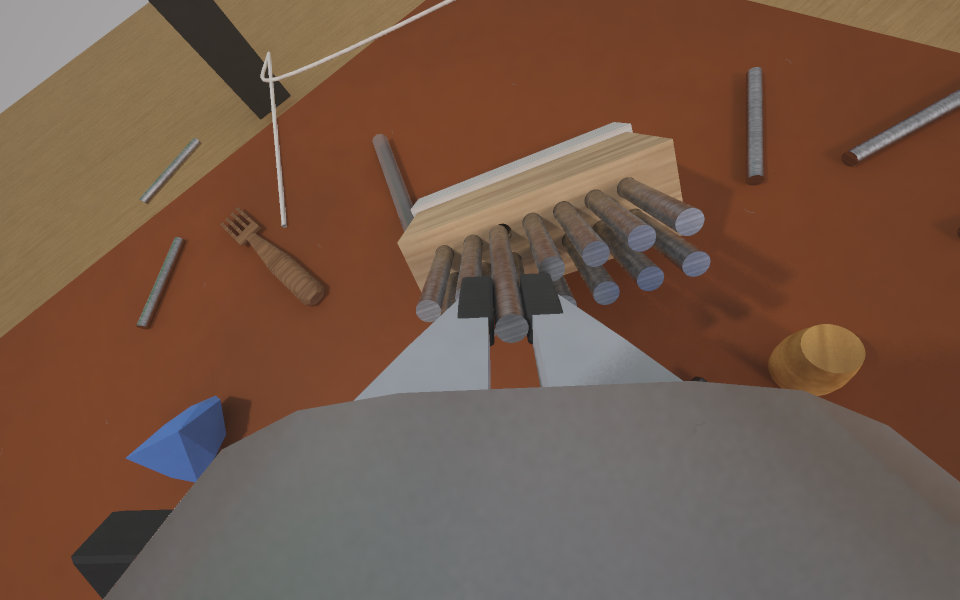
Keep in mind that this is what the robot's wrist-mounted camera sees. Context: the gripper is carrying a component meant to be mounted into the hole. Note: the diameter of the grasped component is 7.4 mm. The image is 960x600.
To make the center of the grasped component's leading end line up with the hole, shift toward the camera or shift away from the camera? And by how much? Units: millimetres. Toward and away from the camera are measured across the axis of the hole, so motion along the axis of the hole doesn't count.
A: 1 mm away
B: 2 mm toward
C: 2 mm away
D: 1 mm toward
A

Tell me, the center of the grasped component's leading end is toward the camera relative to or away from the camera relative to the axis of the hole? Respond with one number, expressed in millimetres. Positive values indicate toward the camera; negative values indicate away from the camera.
1

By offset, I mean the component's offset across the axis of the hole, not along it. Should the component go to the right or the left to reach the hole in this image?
The right

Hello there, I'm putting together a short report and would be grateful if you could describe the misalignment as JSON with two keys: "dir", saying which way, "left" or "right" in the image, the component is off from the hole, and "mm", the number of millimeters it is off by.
{"dir": "left", "mm": 2}

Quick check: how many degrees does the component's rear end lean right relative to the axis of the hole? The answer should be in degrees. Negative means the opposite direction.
1

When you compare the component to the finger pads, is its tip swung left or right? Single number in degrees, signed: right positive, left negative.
-1
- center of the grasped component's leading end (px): (498, 234)
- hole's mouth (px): (502, 233)
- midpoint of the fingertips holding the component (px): (506, 287)
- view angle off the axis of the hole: 16 degrees
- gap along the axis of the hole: 3 mm
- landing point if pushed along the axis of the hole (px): (498, 232)
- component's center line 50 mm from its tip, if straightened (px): (503, 285)
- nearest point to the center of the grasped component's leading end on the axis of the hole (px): (502, 235)
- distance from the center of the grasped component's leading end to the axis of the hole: 2 mm
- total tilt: 1 degree
